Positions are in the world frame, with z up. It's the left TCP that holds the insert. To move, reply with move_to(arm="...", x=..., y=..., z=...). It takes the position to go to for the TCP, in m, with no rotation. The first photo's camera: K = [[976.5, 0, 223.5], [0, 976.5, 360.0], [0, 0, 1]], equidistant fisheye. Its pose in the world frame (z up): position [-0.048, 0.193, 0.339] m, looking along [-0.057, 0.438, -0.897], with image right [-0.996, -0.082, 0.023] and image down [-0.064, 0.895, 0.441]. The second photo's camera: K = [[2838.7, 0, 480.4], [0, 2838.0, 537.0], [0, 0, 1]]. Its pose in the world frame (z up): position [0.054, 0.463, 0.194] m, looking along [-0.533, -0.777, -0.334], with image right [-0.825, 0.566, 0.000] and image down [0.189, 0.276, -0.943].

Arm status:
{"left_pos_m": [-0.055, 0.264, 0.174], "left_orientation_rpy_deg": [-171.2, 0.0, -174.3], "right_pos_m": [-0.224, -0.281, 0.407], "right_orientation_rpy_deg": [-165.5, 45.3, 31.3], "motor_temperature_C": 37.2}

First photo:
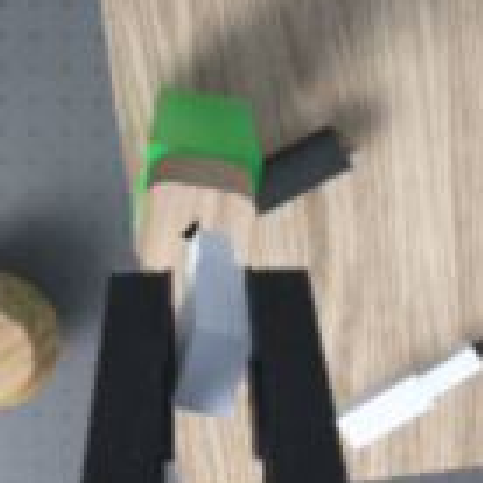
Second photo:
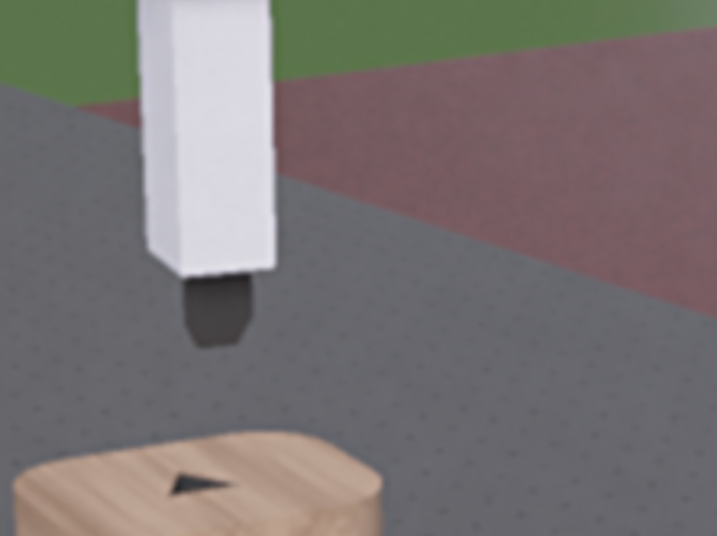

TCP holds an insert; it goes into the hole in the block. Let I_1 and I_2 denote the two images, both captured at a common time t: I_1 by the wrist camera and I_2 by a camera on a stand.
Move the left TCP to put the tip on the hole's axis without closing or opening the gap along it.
move_to(arm="left", x=-0.052, y=0.266, z=0.174)

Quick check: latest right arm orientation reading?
[-165.5, 45.3, 31.3]

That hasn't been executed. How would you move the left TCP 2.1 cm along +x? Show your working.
Now at [-0.055, 0.264, 0.174]
Move by [0.021, 0.000, 0.000]
x: -0.055 + 0.021 = -0.034
y: 0.264 + 0.000 = 0.264
z: 0.174 + 0.000 = 0.174
So: move_to(arm="left", x=-0.034, y=0.264, z=0.174)
